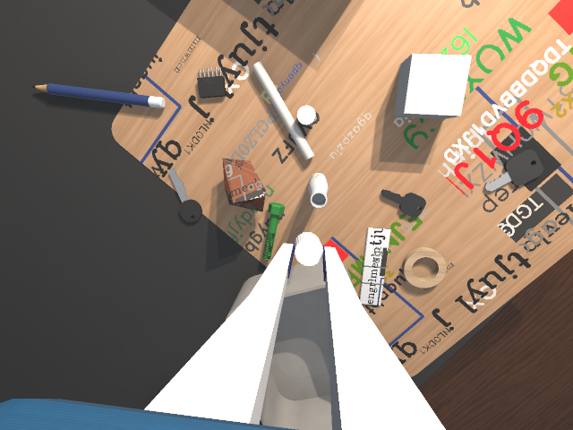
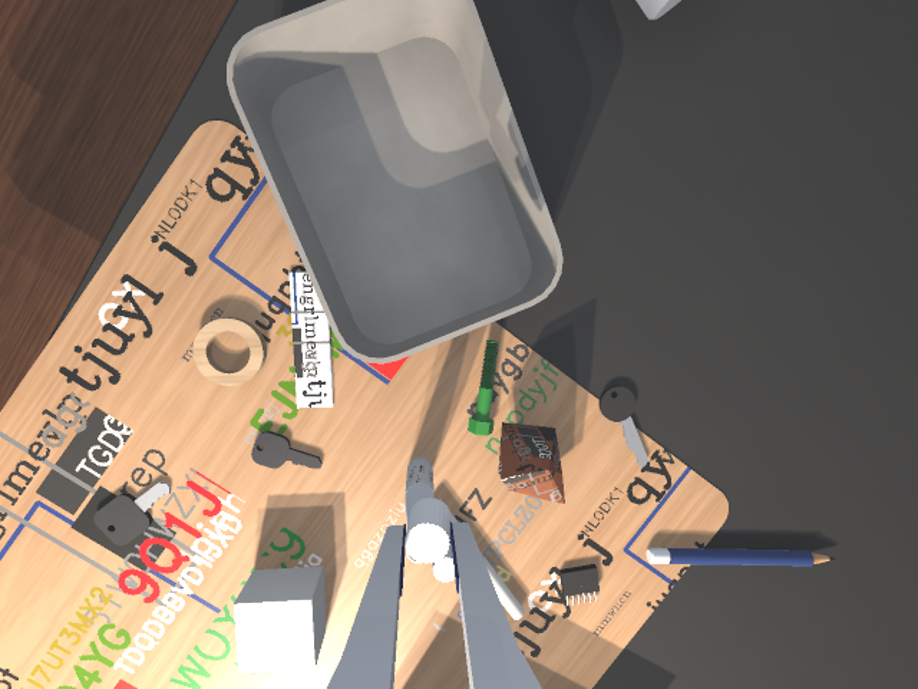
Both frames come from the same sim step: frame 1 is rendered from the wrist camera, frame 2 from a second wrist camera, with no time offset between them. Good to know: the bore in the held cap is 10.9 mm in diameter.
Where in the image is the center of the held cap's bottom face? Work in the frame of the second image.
(430, 516)
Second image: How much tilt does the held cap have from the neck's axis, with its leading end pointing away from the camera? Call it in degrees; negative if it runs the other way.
-6
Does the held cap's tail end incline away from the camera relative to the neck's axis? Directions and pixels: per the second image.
yes
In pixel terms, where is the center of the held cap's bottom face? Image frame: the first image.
(307, 244)
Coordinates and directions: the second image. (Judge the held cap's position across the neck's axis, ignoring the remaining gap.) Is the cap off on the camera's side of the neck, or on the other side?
the camera's side
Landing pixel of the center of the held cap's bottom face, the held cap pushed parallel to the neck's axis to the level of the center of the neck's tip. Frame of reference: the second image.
(429, 496)
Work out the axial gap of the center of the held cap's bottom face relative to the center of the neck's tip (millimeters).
17
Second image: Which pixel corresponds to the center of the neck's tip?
(418, 551)
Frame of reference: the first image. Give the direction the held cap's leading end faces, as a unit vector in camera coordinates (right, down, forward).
[0.00, -0.14, 0.99]
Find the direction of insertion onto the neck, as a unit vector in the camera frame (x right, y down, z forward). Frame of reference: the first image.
[0.09, -0.23, 0.97]
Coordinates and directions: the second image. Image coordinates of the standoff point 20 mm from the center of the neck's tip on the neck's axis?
(418, 581)
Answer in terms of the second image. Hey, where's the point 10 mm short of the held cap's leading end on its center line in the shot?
(428, 532)
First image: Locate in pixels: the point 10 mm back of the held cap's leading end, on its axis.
(308, 249)
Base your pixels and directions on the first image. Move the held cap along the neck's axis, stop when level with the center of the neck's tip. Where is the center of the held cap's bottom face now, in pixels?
(307, 235)
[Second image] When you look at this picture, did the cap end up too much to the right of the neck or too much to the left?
right
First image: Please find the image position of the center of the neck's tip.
(318, 200)
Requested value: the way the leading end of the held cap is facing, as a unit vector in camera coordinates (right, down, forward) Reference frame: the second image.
[0.01, -0.22, 0.98]
